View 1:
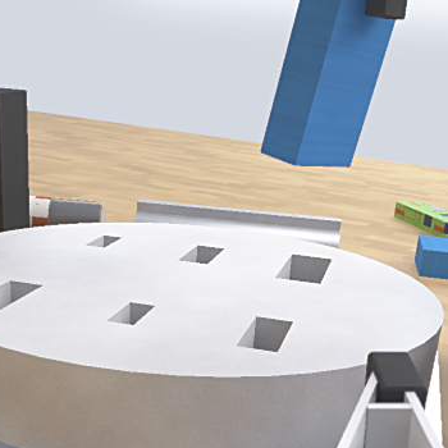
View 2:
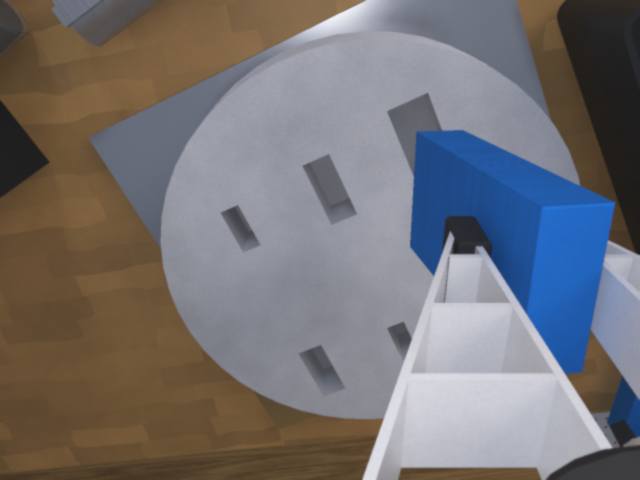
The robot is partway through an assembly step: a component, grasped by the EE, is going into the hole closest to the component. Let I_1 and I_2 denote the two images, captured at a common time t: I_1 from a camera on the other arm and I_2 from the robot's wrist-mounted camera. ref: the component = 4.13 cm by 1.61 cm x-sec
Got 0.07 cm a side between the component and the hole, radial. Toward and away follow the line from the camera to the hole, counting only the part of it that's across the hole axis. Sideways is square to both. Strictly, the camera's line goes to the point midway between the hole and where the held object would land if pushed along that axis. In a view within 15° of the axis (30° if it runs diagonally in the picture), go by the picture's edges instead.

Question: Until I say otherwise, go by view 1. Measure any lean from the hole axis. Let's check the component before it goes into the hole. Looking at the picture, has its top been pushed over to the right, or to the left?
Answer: Right

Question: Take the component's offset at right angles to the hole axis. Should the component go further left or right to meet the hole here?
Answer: right

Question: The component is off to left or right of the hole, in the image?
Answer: Left

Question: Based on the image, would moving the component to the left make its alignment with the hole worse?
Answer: Yes
